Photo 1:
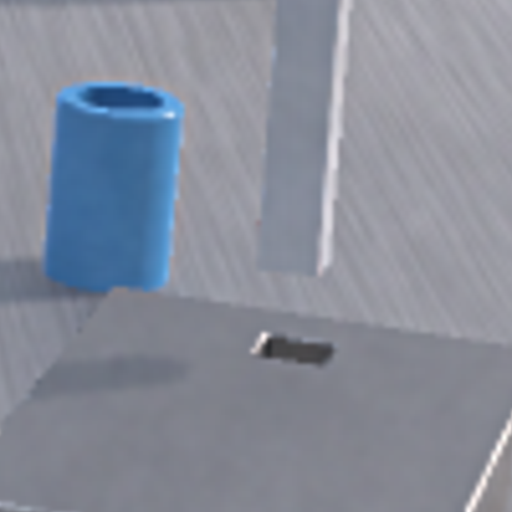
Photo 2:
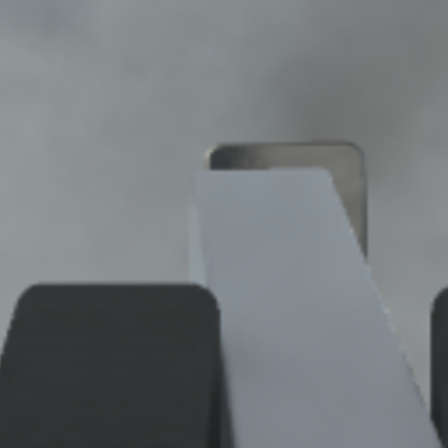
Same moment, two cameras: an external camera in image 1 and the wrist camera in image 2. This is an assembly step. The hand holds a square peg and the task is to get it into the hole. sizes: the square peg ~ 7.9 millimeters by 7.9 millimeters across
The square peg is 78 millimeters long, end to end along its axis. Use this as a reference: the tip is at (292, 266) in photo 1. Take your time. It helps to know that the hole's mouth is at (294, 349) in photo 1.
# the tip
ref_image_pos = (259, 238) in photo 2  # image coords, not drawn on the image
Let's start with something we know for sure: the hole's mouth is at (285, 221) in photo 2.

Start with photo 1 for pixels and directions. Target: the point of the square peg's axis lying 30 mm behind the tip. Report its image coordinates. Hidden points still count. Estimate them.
(311, 25)
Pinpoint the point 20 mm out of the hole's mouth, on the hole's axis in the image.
(311, 196)
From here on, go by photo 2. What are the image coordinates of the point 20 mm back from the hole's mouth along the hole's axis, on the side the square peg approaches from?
(281, 290)
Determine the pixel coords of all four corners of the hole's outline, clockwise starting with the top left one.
(207, 147), (361, 145), (363, 295), (210, 296)
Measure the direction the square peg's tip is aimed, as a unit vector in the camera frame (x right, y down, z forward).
[-0.06, -0.15, 0.99]
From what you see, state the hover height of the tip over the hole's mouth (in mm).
11.2 mm
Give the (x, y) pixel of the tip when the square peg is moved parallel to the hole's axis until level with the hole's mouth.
(262, 202)
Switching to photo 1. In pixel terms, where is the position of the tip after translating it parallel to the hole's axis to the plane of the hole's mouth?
(283, 351)
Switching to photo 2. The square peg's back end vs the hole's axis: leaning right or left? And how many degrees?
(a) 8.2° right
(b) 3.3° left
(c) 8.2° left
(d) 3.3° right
d
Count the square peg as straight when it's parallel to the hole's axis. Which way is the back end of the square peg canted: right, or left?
It's canted right.
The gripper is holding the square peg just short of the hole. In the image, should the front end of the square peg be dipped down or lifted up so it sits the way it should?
up
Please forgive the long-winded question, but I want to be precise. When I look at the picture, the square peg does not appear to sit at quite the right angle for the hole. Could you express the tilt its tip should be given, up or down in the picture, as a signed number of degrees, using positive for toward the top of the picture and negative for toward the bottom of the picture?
+2.2°
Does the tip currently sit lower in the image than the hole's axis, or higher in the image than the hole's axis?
higher
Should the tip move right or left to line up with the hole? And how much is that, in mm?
right, 1.4 mm
